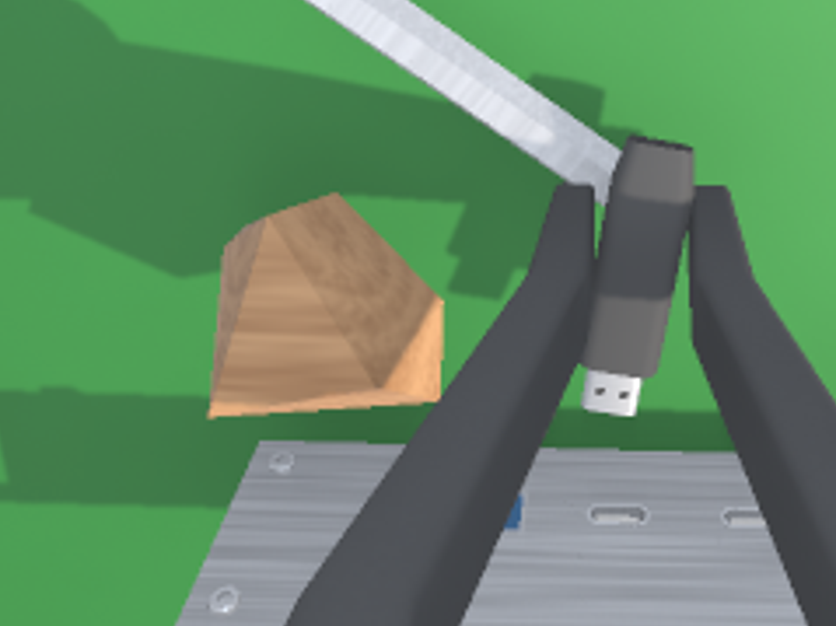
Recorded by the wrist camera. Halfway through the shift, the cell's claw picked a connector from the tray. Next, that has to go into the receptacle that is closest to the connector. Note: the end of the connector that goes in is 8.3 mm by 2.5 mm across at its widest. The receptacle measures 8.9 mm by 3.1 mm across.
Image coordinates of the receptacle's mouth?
(618, 514)

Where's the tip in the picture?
(607, 410)

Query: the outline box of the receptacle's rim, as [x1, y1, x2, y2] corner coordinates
[590, 506, 645, 522]

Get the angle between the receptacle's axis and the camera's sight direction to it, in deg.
44 degrees

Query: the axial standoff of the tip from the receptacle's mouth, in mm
23.0 mm

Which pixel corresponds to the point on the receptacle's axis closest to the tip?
(625, 399)

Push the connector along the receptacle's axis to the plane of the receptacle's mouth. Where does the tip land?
(601, 526)

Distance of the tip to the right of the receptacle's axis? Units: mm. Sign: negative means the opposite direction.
-2.5

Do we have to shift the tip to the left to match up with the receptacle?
No

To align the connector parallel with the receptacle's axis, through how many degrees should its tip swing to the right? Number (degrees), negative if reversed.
8

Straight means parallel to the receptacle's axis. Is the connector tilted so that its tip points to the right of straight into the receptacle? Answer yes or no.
no

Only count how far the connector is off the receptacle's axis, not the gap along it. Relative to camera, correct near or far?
Far

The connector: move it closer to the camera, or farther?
Farther

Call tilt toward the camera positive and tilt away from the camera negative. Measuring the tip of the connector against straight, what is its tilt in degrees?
+14°

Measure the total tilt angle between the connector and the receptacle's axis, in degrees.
16 degrees
